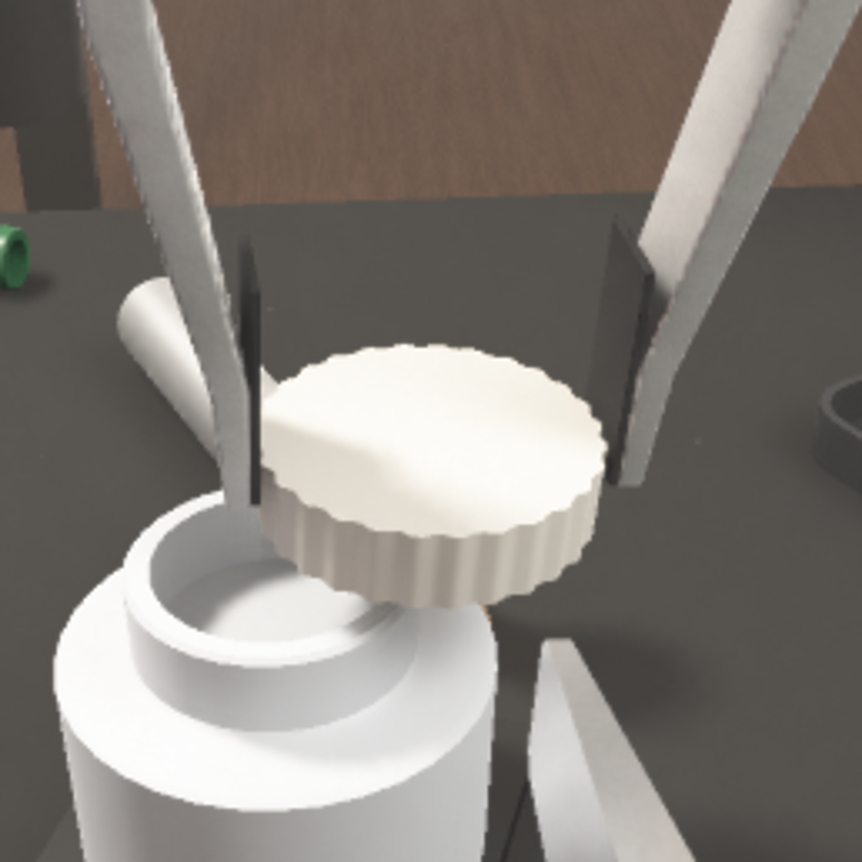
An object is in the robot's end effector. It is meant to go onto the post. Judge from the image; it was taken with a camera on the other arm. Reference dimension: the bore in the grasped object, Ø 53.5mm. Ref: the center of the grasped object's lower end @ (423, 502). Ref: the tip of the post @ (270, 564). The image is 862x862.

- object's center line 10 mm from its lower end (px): (427, 453)
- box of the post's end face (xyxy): [127, 484, 413, 656]
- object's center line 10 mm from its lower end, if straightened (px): (424, 453)
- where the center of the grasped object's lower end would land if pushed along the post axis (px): (422, 542)

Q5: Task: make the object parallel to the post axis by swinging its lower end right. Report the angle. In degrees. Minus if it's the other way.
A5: 2.4

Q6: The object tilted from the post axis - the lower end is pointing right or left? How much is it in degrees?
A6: left, 2.4 degrees

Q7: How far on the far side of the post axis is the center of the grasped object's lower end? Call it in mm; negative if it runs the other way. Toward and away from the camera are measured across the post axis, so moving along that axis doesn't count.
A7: 6.0

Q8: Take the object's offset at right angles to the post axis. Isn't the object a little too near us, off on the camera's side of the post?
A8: No
